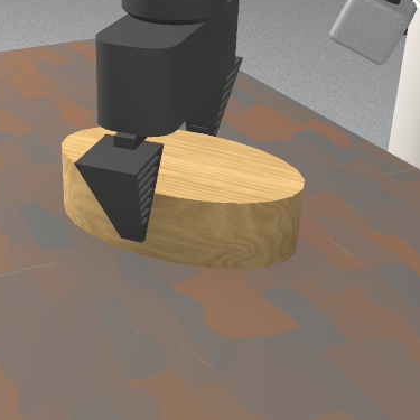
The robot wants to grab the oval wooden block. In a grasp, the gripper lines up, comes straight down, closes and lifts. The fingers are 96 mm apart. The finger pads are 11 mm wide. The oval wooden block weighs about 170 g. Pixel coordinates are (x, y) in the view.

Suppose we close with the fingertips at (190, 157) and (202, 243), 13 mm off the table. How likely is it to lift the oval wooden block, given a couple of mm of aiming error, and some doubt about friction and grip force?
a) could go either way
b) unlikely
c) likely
a
